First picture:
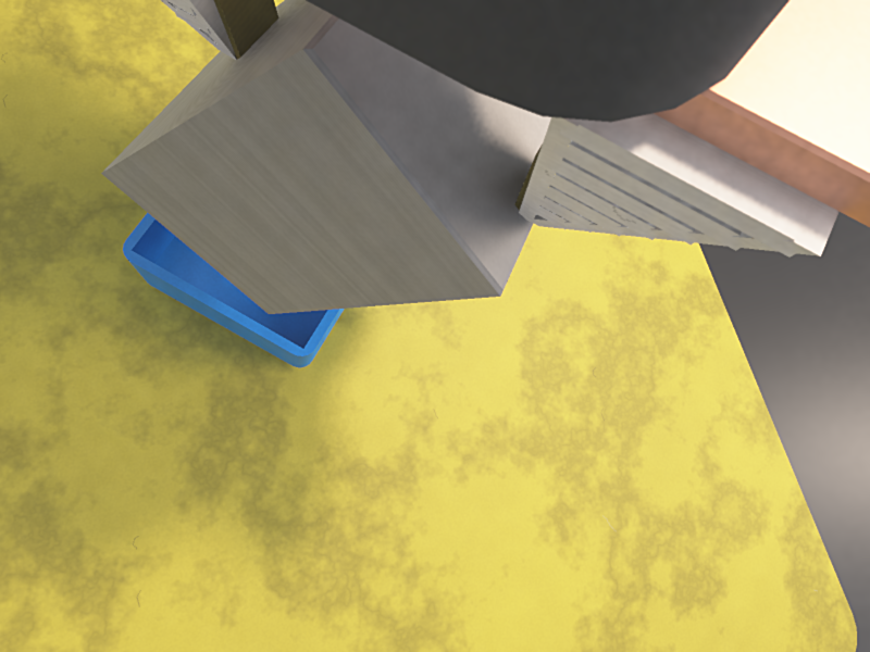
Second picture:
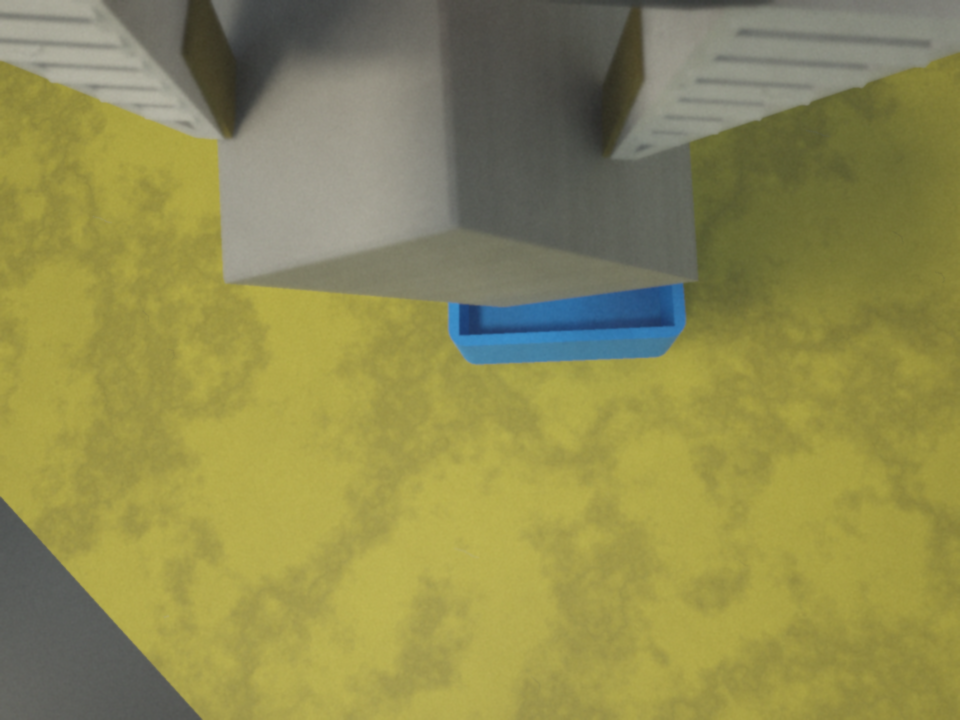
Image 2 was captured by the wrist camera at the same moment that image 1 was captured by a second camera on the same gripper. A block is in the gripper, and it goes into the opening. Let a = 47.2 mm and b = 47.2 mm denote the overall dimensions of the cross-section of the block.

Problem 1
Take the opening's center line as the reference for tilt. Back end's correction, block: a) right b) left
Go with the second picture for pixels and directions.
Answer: a

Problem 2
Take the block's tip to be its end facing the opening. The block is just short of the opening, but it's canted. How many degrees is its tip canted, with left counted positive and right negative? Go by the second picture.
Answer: -31°

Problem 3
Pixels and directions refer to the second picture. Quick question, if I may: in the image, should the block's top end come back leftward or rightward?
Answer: It should come back 31° rightward.

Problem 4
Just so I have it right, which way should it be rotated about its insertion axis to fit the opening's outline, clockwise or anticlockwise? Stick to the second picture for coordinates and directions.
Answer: Anticlockwise

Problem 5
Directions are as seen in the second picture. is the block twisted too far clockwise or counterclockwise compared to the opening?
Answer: clockwise

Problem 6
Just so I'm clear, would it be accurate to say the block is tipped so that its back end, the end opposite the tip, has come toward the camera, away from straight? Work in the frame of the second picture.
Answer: Yes

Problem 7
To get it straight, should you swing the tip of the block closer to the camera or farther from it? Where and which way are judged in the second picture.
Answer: closer

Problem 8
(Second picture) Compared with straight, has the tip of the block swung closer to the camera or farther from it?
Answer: farther

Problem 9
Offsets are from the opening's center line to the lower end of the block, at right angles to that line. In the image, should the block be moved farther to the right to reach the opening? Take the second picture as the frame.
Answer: No

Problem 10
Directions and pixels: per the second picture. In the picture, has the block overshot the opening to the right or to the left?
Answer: It has overshot to the right.

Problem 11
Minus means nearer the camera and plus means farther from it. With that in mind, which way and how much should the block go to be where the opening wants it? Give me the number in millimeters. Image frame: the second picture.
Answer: -1 mm

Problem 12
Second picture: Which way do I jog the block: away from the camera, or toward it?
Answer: toward

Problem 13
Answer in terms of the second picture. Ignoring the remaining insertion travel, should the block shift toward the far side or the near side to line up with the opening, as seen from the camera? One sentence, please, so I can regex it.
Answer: It should shift toward the near side.
